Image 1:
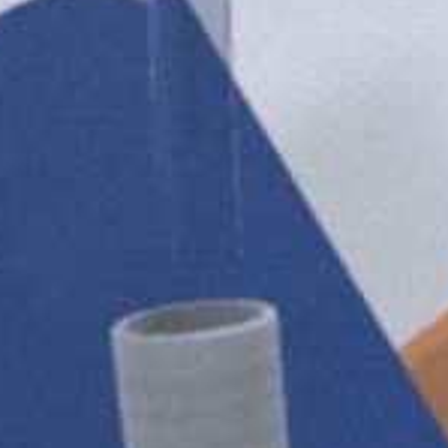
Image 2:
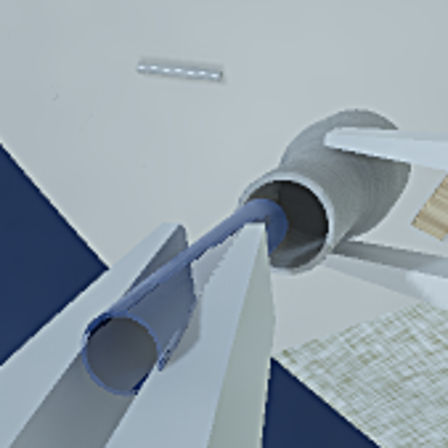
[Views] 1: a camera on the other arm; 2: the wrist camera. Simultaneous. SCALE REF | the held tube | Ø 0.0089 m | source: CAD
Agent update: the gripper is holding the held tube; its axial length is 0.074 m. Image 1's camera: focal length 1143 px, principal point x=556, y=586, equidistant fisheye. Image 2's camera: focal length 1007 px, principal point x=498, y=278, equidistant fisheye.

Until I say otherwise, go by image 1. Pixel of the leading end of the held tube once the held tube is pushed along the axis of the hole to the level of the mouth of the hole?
x=206, y=312
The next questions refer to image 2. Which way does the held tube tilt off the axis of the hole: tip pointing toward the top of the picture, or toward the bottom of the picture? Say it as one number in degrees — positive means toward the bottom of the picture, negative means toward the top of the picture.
1
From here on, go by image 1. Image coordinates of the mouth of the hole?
x=193, y=317
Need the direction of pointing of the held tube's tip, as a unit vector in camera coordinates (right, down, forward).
[-0.02, 0.88, 0.48]
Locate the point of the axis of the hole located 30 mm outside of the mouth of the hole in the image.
x=175, y=47
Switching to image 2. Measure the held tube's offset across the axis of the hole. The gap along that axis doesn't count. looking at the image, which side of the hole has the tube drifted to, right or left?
left
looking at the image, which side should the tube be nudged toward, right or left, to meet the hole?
right
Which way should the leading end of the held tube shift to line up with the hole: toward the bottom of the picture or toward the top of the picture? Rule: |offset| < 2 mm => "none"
none
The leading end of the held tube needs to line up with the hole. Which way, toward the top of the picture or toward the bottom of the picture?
Down
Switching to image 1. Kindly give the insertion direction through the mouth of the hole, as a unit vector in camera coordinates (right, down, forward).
[0.00, 0.90, 0.44]
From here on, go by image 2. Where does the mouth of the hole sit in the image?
x=284, y=224
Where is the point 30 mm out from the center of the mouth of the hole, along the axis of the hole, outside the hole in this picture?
x=239, y=263
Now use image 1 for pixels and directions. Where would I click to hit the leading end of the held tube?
x=202, y=257
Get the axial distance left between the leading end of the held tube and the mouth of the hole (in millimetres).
6.3 mm
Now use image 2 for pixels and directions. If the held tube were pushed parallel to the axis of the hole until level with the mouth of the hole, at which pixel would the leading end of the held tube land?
x=270, y=217
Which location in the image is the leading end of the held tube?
x=261, y=224
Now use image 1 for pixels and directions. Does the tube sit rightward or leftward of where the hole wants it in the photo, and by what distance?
Rightward, 1.5 mm
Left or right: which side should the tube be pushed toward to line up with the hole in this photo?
left
